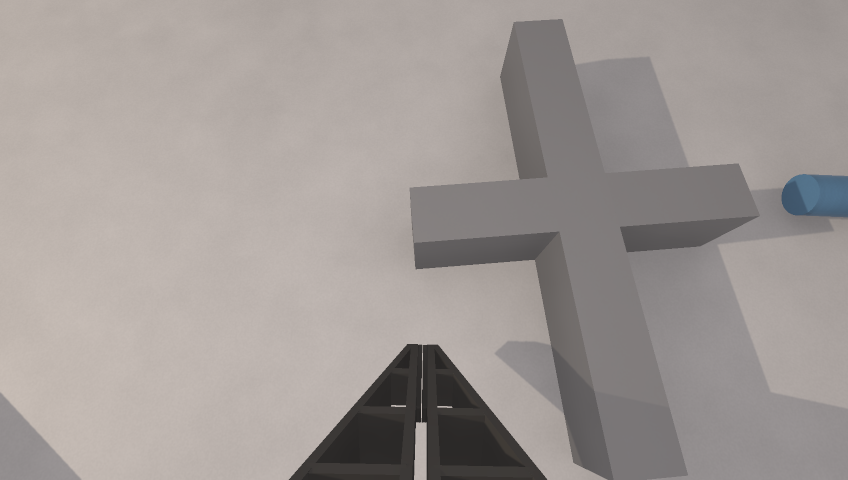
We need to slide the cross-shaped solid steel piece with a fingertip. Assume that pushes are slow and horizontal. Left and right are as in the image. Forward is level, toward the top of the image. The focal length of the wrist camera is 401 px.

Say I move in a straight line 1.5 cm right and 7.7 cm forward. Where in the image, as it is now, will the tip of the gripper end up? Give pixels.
[462, 141]

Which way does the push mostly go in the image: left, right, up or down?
up

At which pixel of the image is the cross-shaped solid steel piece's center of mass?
[567, 219]

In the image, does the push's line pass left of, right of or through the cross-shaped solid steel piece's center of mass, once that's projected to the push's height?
Left of it

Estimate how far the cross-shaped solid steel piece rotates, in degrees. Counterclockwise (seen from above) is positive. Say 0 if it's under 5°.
-32
